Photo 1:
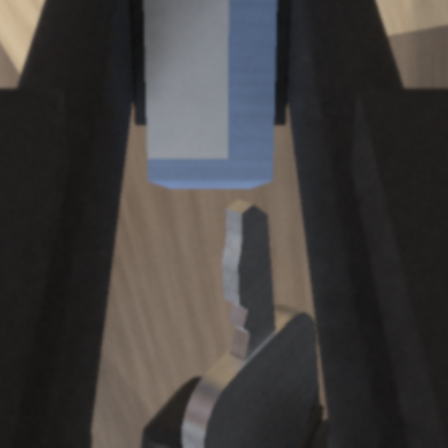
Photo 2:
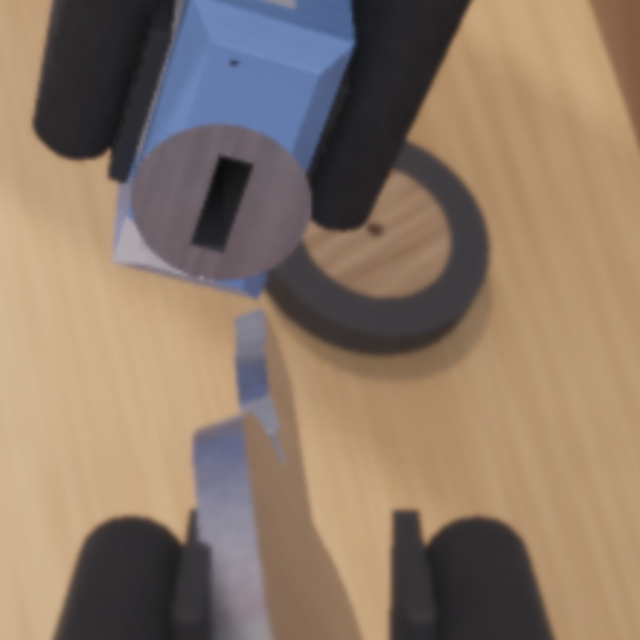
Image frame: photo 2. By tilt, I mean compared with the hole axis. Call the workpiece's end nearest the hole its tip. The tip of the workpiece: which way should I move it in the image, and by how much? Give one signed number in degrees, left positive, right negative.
-4°
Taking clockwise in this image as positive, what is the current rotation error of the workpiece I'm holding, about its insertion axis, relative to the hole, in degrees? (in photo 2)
-38°
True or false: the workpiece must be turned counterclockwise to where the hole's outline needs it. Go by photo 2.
False
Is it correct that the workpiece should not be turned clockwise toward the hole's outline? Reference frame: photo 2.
No
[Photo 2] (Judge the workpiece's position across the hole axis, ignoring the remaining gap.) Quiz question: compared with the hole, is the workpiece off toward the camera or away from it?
Away from it
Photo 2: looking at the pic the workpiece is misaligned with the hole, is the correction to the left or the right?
to the left
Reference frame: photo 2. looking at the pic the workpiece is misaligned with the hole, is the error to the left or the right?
to the right
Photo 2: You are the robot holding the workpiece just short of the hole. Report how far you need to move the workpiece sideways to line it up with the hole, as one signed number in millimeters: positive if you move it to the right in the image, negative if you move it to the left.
-2.4 mm
